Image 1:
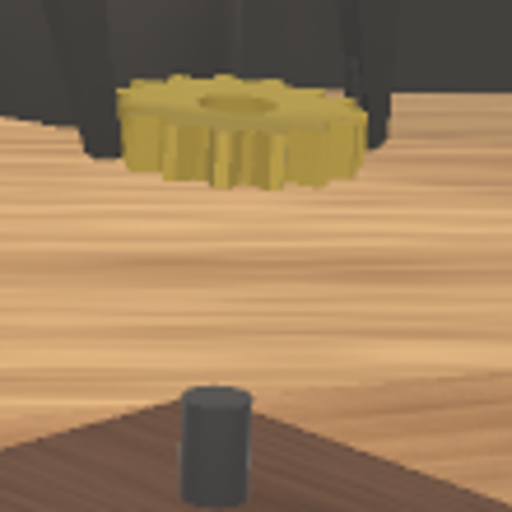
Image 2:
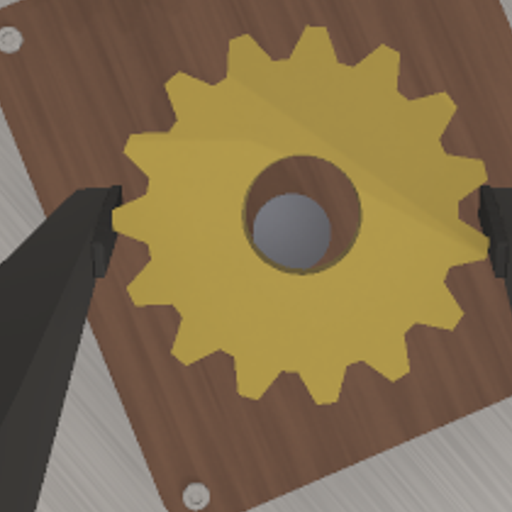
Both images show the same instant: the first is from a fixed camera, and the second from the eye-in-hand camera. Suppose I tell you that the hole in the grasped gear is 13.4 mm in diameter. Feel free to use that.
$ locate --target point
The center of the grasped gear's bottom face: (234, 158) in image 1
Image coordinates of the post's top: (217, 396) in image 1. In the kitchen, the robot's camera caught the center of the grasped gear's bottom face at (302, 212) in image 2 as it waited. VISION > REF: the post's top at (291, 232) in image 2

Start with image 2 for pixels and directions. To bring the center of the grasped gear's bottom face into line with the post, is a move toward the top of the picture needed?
No
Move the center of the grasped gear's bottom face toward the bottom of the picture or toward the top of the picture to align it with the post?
Down
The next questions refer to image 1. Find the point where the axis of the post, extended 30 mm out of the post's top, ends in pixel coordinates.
(223, 223)
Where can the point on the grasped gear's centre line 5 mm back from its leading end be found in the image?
(236, 128)
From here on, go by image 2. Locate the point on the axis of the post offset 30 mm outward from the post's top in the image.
(298, 239)
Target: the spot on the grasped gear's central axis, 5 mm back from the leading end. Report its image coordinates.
(301, 213)
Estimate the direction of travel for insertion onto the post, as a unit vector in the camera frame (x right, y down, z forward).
[-0.04, 0.05, 1.00]
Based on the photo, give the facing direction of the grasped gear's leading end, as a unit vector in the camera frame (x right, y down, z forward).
[0.00, 0.03, 1.00]
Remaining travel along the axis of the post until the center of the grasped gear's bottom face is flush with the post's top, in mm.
42.0 mm
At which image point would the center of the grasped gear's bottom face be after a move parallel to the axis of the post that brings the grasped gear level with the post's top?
(292, 208)
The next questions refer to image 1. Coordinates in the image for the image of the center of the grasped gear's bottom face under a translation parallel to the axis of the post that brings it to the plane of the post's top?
(225, 403)
